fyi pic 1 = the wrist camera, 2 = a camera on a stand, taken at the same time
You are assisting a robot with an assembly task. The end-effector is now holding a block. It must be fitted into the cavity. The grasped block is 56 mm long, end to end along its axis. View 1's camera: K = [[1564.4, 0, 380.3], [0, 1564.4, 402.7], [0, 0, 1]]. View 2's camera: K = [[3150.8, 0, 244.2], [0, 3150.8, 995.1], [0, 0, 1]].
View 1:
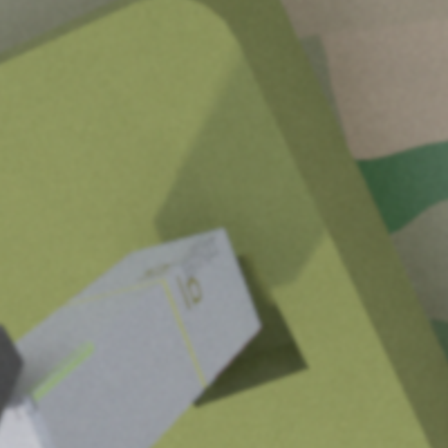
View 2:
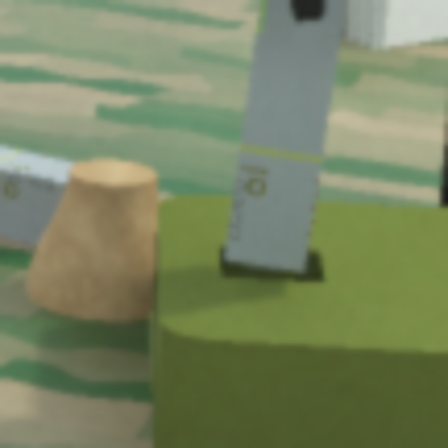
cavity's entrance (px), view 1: (222, 332)
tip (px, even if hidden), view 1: (198, 288)
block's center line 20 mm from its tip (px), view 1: (138, 343)
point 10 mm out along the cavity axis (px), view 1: (202, 362)
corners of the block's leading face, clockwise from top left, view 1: (141, 255), (222, 234), (255, 320), (174, 340)
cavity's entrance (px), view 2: (271, 264)
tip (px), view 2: (266, 256)
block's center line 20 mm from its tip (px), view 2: (282, 147)
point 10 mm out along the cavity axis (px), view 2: (275, 209)
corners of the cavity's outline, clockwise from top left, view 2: (219, 246), (320, 251), (325, 282), (221, 276)
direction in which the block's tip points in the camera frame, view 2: [-0.14, 0.82, 0.55]
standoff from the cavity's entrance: 3.8 mm
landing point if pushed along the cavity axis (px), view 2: (264, 277)
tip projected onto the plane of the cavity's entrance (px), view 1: (205, 277)
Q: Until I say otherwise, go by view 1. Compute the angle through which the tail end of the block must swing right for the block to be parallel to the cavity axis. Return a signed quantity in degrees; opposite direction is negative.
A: 5
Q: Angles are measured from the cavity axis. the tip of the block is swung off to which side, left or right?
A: right
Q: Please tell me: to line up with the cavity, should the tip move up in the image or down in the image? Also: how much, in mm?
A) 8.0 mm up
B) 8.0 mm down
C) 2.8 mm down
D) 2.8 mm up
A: B
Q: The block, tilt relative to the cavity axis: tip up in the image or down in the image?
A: down
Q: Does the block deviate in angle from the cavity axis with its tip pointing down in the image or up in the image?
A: down
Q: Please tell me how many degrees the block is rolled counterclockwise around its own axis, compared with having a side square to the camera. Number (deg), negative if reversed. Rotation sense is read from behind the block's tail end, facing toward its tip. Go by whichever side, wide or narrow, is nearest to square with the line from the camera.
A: -25
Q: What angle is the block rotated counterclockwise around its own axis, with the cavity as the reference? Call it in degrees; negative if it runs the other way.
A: -5
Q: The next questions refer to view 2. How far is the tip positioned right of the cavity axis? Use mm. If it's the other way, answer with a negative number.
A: -1.1
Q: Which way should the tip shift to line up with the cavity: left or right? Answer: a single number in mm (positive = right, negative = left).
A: 1.1
